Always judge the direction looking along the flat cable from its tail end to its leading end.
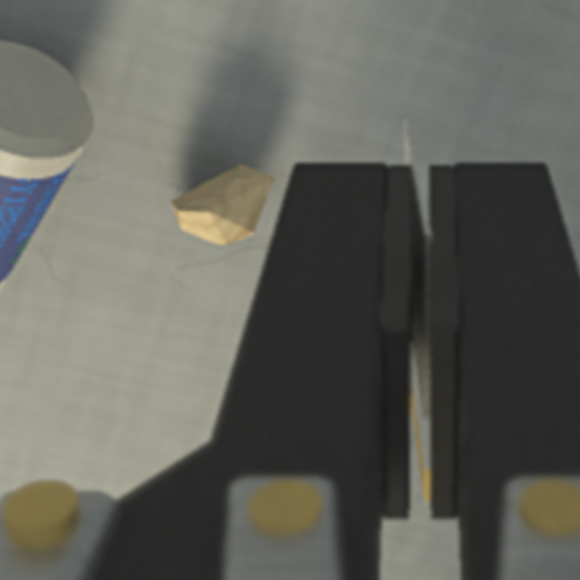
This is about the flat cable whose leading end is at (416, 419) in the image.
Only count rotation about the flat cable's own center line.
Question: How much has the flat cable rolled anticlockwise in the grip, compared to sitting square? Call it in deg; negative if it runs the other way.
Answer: 5
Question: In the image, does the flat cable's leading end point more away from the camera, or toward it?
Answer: away
